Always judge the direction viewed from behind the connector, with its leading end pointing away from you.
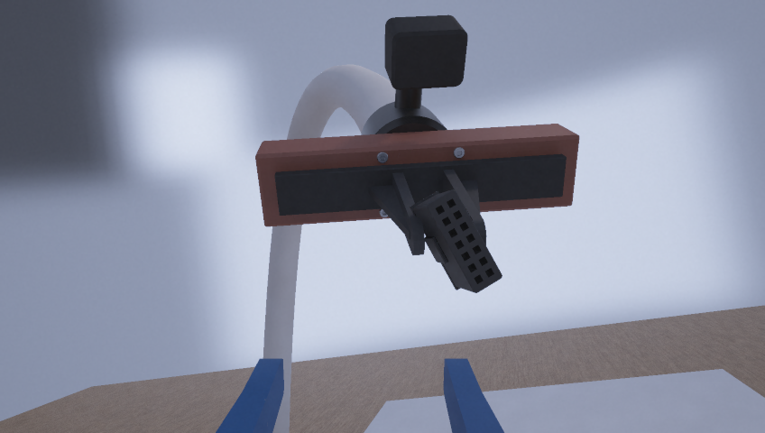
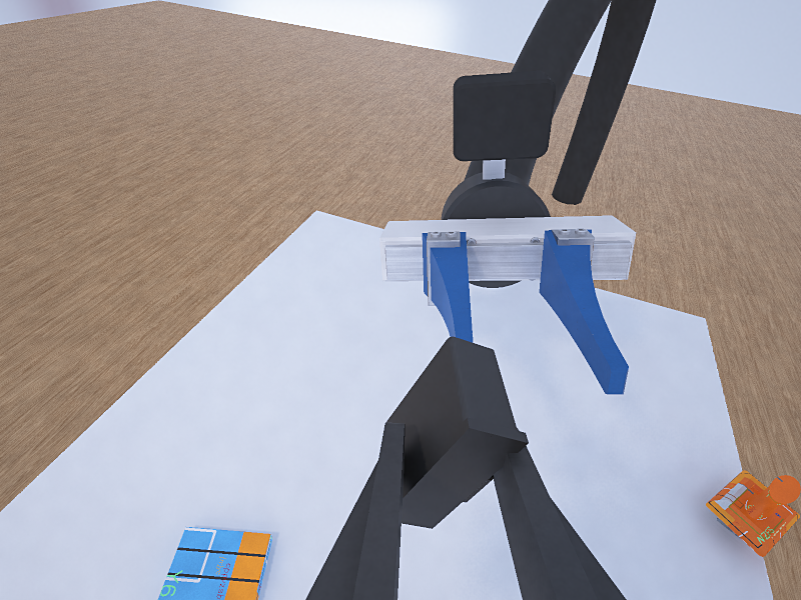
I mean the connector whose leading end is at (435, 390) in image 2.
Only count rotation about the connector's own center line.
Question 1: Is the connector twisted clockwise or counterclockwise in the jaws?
Clockwise
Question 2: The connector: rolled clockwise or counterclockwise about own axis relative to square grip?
Clockwise
